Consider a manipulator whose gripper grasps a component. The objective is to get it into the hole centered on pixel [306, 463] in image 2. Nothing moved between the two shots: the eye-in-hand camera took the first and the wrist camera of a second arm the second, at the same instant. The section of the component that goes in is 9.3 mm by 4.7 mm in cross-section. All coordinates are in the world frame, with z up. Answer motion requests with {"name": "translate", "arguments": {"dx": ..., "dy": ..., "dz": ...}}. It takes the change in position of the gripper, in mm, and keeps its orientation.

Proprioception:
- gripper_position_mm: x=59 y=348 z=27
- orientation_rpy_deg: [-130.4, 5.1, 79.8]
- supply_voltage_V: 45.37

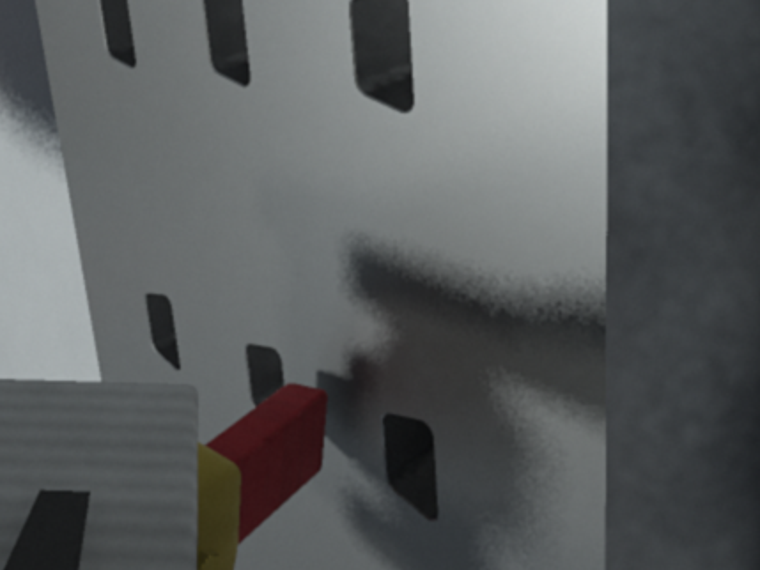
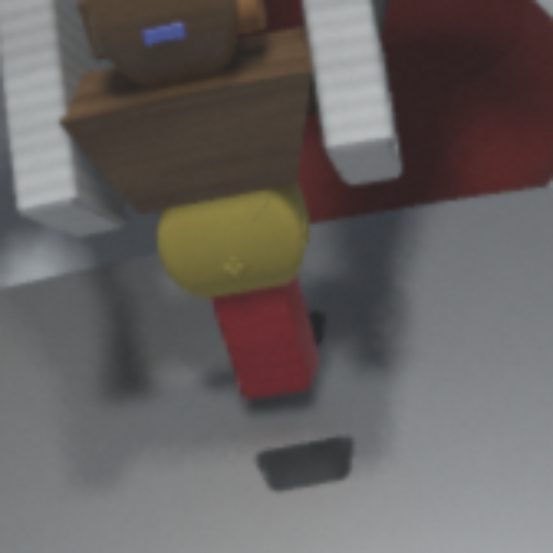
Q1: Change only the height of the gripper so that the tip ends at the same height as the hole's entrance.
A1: {"name": "translate", "arguments": {"dx": 0, "dy": 0, "dz": -3}}
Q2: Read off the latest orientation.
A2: [-130.4, 5.1, 79.8]
